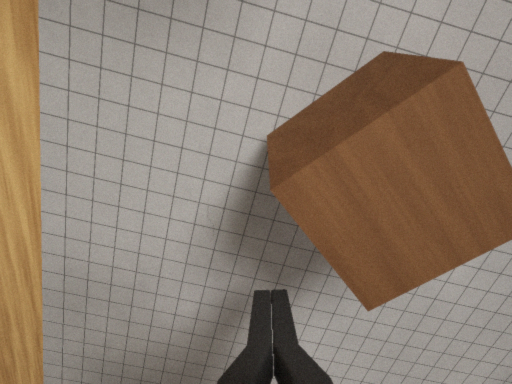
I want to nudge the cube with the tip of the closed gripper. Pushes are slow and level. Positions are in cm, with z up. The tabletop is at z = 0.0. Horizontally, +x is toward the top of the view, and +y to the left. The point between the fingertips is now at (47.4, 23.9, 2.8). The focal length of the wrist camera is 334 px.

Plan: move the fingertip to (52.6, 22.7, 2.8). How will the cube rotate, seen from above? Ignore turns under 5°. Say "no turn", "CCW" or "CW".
CW

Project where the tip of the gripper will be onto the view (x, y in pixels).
(313, 181)

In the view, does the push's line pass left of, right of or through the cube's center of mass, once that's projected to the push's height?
Left of it

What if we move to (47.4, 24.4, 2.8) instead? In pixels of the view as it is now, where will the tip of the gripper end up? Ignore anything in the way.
(257, 306)

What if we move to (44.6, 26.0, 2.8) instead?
(221, 357)

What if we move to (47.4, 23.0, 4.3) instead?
(301, 337)
